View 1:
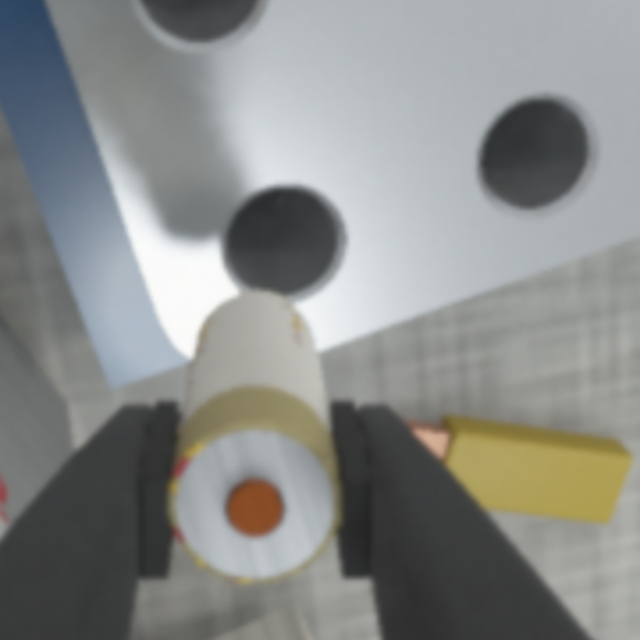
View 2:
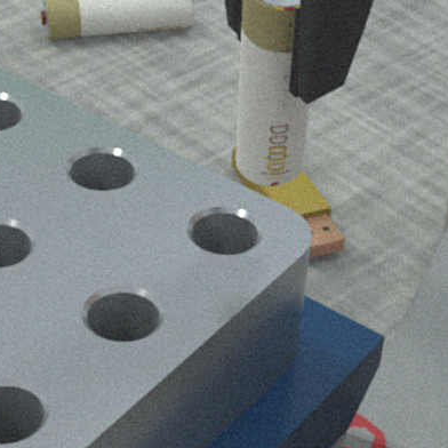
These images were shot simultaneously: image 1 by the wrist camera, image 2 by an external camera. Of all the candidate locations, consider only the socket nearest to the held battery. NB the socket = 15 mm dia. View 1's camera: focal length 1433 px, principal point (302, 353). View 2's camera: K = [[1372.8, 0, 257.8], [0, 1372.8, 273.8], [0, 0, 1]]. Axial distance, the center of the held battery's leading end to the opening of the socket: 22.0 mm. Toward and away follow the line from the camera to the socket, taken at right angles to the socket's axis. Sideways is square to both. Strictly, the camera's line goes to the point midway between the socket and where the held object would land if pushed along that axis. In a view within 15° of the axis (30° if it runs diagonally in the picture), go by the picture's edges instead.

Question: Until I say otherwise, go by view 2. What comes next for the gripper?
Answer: Tilt the held battery's tail end 14° away from the camera, pivoting on its leading end. Shift the held battery 8.3 mm left and 3.0 mm away from the camera. Then push it straight in.
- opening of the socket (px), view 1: (283, 245)
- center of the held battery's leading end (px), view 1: (255, 350)
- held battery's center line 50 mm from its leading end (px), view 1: (255, 505)
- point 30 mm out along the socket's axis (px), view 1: (336, 338)
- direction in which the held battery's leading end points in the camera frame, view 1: [-0.03, -0.26, 0.97]
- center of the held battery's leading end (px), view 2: (269, 160)
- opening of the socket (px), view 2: (225, 230)
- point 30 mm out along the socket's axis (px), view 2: (233, 117)
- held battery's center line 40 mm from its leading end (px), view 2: (280, 21)
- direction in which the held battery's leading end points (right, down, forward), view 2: [-0.04, 0.58, 0.81]
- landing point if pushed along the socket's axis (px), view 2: (261, 241)
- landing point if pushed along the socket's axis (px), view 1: (225, 280)
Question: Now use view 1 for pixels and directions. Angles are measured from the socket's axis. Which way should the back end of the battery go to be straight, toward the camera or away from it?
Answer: Away from the camera, by 13°.
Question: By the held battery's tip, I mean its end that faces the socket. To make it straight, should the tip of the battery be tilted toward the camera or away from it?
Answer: The tip should be tilted 13° toward the camera.
